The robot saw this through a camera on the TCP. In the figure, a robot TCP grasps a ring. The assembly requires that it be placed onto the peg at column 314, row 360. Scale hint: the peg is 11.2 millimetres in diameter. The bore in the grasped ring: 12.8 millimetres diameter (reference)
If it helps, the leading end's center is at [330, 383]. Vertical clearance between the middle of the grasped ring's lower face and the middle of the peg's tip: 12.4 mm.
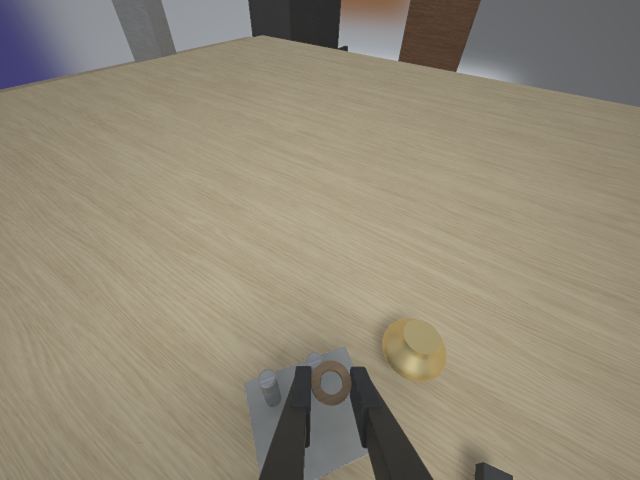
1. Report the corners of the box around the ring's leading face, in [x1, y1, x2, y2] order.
[311, 362, 350, 406]

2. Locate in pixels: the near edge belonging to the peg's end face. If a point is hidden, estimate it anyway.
[313, 367]

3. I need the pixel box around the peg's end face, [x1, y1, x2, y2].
[307, 353, 321, 367]

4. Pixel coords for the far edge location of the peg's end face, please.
[315, 353]

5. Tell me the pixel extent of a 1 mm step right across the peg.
1.6

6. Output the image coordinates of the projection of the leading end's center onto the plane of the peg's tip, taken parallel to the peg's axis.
[329, 390]

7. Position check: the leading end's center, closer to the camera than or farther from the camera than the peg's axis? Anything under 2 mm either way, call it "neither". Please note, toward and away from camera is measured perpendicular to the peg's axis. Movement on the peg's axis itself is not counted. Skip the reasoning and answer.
closer

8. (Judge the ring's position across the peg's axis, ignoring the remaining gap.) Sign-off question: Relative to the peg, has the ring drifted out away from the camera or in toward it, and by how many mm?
In toward the camera, 16.2 mm

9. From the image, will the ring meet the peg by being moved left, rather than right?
Yes

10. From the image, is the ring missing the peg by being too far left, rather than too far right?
No
